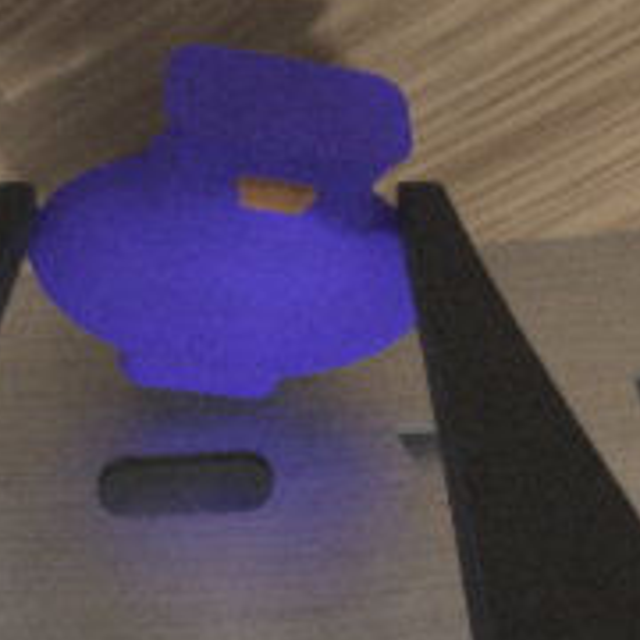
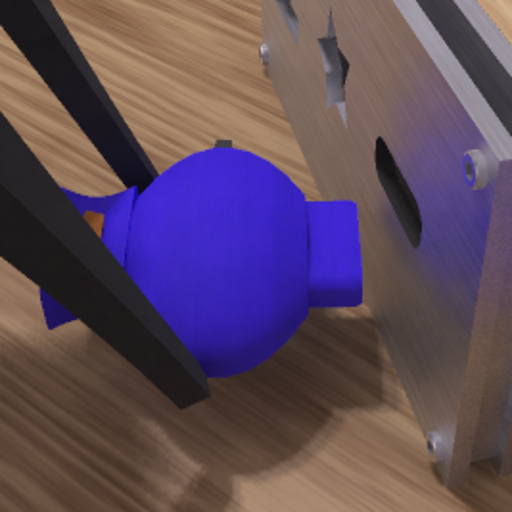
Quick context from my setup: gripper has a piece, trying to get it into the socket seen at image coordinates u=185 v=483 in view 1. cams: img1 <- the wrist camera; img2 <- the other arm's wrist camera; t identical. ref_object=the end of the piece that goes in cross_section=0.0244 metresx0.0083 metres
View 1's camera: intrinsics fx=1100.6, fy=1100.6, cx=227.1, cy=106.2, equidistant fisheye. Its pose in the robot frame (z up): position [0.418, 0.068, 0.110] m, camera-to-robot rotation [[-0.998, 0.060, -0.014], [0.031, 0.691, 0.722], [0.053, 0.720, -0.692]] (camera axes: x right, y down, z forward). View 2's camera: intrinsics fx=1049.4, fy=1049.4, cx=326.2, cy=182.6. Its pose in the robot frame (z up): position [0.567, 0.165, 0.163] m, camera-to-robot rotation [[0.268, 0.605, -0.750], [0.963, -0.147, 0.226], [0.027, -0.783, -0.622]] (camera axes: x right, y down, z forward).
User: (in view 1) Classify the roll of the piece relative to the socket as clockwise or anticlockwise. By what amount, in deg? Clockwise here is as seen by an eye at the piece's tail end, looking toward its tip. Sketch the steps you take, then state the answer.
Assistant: Across its tip, its midline runs from (123, 360) to (271, 379)
Matched to the socket, that would run from (122, 365) to (270, 374)
So it's rolled about 4° clockwise
So: clockwise, 4°

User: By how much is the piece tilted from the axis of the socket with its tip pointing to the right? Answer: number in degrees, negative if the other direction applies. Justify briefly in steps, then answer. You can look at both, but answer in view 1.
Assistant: Tip at (197, 370)
50 mm back along its center line: (272, 154)
If it were straight, that would be at (175, 156)
The difference has a component of 97.6 px to the right
At about 8.42 px/mm, that's 97.6 / 8.42 = 11.6 mm
Its tail end leans asin(11.6 / 50) = 13° that way, so its tip points to the left
So: -13

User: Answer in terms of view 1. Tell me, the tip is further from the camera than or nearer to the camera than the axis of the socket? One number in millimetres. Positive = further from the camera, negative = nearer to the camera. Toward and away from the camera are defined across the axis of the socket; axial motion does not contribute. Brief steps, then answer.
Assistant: View 1: tip at (197, 370), socket at (185, 483)
View 2: tip at (358, 252), socket at (397, 190)
Let g be the gap along the axis, d the offset away from view 1's camera, and s the offset to the right in view 1
s ≈ 4.1 mm
In view 1 it looks 17.1 mm out along the axis: 0.41 g + 0.91 d - 0.03 s = 17.1
In view 2 it looks 9.3 mm out along the axis: 0.96 g + 0.17 d + 0.23 s = 9.3
Solving: g = 5.8 mm, d = 16.3 mm
So: 16.3

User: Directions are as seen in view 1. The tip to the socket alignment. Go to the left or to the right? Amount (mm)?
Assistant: left, 4.1 mm

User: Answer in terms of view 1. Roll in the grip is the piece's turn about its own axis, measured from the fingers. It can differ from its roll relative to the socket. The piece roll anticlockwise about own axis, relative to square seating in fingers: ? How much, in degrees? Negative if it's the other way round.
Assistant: 0
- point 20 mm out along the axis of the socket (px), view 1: (175, 423)
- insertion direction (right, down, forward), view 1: [0.03, 0.69, 0.72]
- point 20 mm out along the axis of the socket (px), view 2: (292, 207)
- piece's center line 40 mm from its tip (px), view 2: (153, 255)
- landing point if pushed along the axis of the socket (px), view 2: (386, 247)
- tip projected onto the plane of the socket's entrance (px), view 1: (199, 388)

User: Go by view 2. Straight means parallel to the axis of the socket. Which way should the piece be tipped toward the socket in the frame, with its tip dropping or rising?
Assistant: rising

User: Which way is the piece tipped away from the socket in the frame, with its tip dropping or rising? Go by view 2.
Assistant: dropping

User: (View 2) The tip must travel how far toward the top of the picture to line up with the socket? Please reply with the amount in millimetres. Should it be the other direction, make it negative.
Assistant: 10.4

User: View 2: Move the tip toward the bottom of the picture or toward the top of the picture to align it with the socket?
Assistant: up

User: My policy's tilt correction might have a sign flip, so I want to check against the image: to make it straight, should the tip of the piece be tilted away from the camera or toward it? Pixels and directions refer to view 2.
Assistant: The tip should be tilted away from the camera.

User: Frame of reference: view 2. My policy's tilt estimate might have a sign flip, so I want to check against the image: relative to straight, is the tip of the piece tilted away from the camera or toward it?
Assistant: The tip is tilted toward the camera.
